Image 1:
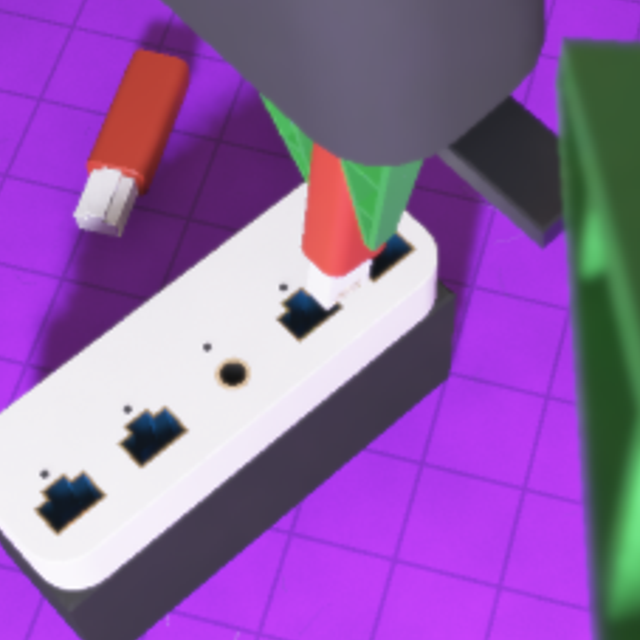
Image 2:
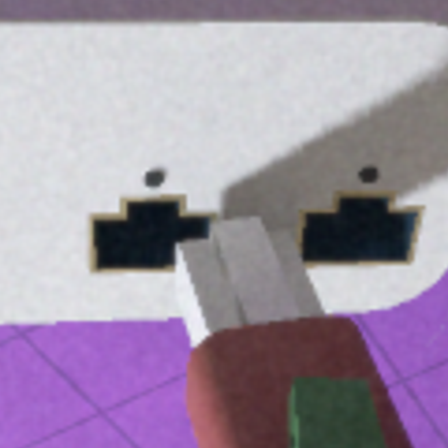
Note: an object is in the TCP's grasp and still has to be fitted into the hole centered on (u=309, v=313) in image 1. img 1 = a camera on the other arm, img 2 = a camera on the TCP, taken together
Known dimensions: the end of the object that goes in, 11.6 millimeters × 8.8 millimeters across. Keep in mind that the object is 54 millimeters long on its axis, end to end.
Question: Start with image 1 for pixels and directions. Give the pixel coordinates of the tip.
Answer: (336, 286)
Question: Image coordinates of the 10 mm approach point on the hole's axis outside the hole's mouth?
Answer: (307, 290)
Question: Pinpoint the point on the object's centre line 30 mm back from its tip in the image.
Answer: (350, 202)
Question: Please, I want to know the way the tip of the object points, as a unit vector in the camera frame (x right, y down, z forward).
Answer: [-0.13, 0.50, 0.85]
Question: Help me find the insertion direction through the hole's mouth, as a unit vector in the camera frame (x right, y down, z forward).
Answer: [-0.01, 0.43, 0.90]
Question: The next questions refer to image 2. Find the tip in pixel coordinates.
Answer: (230, 258)
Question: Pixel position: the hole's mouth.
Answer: (152, 243)
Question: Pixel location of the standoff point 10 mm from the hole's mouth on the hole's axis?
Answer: (158, 310)
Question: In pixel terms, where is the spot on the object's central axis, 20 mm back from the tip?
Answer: (285, 403)
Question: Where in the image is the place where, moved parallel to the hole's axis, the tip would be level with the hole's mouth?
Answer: (228, 241)
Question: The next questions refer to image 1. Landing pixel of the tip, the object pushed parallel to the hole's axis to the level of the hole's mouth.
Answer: (337, 292)
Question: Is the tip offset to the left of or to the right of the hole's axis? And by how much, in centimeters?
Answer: right, 0.6 cm
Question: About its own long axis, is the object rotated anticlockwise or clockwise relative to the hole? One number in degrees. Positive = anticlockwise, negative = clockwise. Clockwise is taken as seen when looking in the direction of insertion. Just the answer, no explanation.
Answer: 0
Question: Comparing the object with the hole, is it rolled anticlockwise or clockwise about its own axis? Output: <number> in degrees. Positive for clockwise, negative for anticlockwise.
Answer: 0
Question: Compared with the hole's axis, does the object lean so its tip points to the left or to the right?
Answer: left
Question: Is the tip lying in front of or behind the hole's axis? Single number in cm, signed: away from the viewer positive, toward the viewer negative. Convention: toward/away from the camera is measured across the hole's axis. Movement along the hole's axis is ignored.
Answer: 0.5
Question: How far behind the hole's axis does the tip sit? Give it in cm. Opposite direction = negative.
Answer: 0.5
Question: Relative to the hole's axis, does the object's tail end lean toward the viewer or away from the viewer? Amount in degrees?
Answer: away, 4 degrees
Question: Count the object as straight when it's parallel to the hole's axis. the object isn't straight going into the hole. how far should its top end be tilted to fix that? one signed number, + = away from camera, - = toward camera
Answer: -4°
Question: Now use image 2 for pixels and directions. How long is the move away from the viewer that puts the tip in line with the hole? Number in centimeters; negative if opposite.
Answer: -0.1
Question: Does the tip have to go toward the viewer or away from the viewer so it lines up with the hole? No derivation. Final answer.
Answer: toward
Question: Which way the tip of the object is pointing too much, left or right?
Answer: It points too much to the left.
